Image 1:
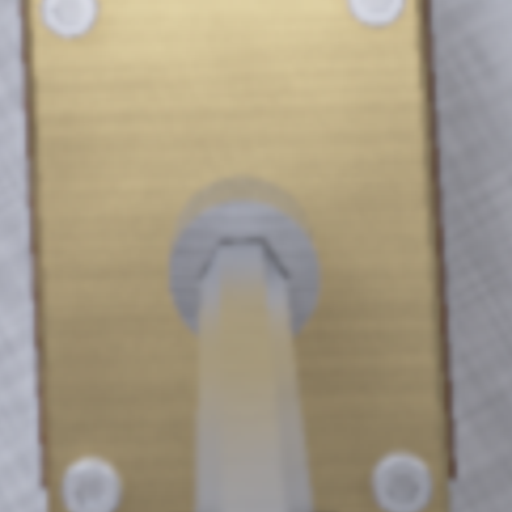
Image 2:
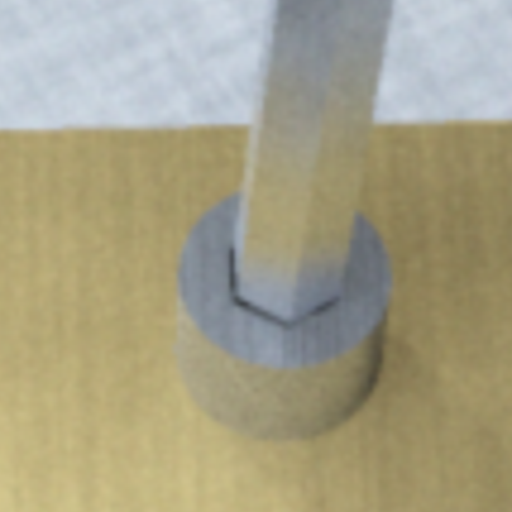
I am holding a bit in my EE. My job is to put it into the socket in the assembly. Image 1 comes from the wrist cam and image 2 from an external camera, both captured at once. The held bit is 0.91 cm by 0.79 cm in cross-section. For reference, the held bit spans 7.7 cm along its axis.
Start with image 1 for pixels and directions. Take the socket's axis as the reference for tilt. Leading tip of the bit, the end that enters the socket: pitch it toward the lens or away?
Away

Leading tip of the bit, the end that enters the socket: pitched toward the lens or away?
Toward the lens

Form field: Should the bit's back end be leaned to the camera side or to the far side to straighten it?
The back end should be leaned 2.4° to the camera side.
